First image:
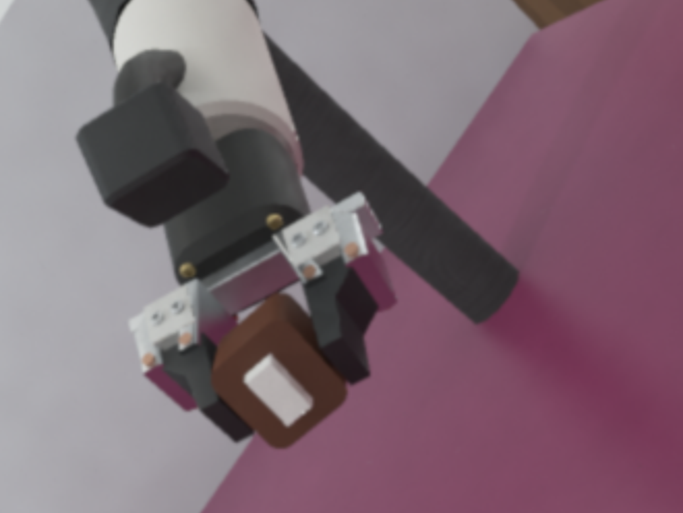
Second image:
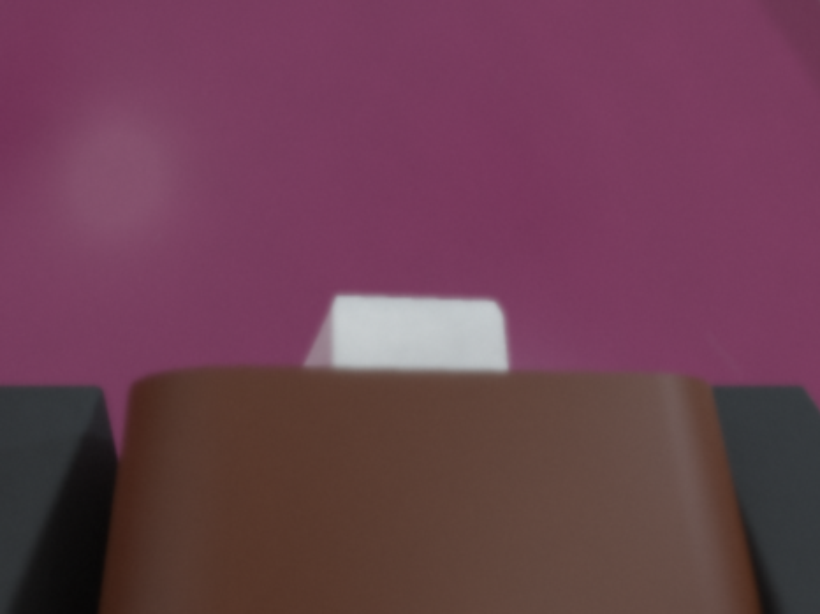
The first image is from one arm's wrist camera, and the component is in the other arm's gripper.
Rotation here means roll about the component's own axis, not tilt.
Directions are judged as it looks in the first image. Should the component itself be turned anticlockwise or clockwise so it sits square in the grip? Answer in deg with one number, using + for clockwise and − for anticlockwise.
12
